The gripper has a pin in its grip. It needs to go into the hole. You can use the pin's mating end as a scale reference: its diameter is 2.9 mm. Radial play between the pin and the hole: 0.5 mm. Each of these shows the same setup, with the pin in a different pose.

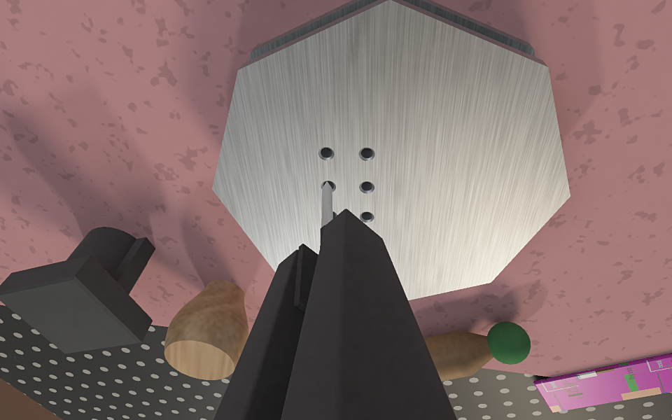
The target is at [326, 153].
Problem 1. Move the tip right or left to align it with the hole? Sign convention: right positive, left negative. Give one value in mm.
-1.9

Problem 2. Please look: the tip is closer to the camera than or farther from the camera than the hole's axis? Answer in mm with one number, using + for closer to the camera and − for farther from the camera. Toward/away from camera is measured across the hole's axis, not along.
2.1

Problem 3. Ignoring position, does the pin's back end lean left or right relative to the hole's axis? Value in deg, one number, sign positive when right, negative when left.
5
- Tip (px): [327, 182]

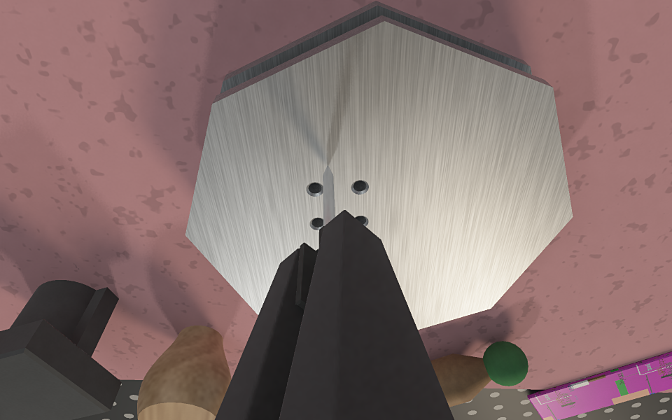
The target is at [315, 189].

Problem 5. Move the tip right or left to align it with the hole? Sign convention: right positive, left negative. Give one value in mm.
-3.6

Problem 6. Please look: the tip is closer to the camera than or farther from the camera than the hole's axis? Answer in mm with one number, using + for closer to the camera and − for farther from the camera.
8.0

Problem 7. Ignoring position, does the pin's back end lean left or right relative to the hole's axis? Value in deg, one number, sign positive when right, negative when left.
0
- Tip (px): [327, 166]

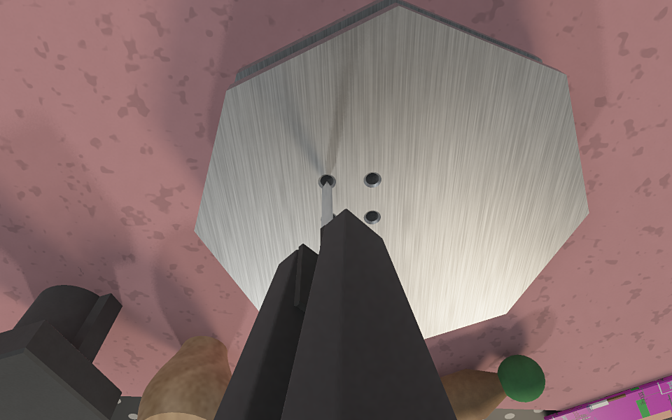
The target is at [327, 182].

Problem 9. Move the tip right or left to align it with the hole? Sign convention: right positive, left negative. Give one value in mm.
0.0

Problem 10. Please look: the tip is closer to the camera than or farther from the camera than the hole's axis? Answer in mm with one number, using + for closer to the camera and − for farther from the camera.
0.0

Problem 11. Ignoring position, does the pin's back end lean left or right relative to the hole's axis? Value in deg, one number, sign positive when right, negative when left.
0
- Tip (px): [327, 182]

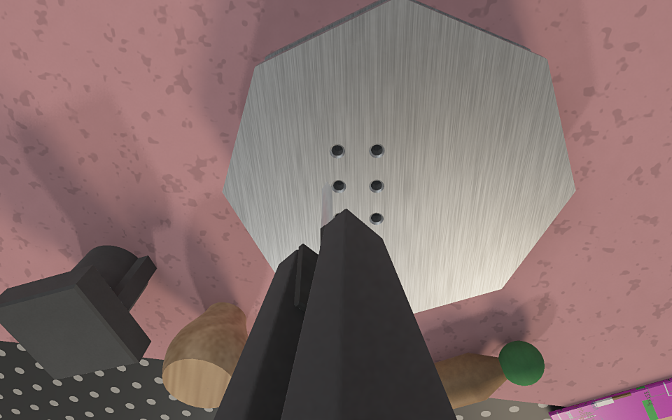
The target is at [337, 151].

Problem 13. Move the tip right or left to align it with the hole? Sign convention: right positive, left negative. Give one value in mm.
1.4

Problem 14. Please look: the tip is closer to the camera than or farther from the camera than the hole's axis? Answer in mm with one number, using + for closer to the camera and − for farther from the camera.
-0.6

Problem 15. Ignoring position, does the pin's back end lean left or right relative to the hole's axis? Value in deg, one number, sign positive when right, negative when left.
5
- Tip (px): [327, 182]

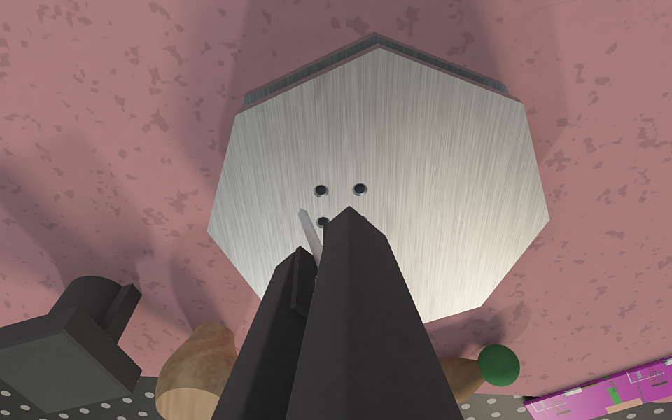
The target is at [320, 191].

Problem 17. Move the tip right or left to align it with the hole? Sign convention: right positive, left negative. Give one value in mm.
5.8

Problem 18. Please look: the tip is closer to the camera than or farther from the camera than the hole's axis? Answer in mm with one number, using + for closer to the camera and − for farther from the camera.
4.1

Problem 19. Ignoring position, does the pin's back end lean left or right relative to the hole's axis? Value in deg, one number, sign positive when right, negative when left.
11
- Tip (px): [300, 209]

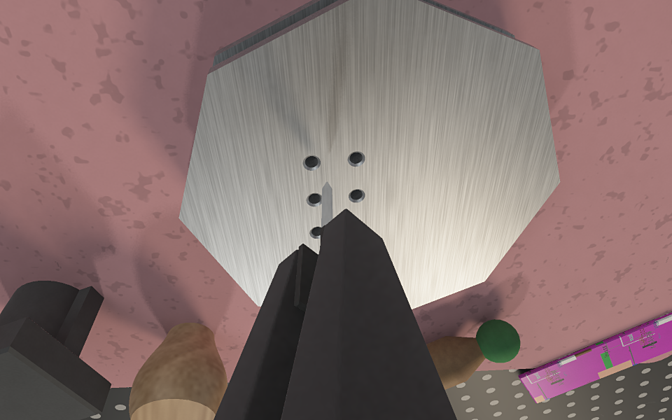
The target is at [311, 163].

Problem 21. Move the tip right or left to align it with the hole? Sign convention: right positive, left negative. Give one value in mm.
-3.5

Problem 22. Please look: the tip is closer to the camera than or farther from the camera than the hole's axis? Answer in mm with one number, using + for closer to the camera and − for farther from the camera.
-4.2

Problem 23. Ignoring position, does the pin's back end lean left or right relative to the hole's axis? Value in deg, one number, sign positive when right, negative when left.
-5
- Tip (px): [327, 182]

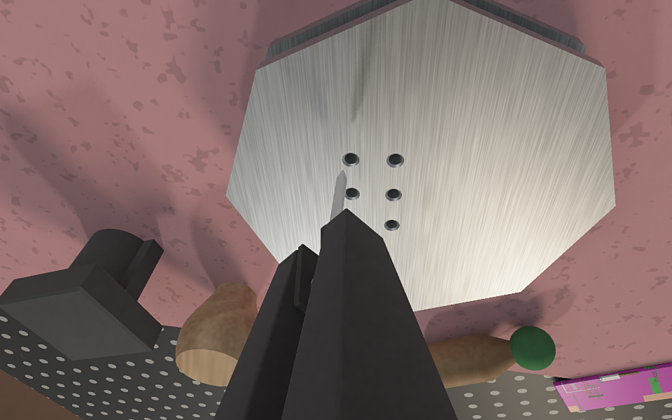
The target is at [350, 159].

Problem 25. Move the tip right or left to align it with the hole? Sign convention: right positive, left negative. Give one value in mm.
1.8

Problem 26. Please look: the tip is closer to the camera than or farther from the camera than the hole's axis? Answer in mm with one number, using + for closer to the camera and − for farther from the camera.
1.3
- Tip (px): [342, 170]

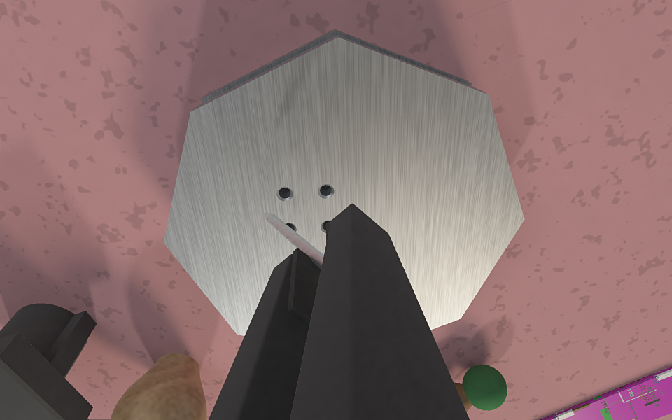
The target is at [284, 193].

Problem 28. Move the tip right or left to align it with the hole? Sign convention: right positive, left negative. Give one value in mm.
5.0

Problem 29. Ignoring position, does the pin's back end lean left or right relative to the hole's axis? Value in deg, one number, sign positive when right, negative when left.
27
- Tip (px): [264, 213]
